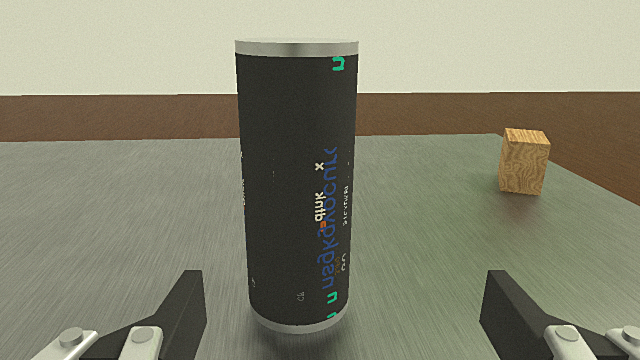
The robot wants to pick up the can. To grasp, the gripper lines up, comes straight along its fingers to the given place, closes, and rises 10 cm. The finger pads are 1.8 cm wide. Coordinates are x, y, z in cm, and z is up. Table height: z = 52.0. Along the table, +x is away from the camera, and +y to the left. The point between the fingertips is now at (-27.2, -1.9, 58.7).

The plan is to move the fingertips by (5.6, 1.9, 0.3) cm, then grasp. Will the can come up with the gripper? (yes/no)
no

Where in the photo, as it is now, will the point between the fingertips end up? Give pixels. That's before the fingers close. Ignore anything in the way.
(290, 207)

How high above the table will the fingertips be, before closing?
7.0 cm

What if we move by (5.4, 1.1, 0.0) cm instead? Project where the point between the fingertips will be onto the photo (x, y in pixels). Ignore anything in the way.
(309, 215)

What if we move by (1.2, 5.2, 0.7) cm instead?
(175, 252)

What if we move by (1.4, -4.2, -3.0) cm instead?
(459, 346)

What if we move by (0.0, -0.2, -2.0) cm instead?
(350, 352)

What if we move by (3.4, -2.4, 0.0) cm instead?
(405, 240)

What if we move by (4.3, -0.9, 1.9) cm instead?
(365, 183)

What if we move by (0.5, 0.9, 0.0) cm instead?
(315, 285)
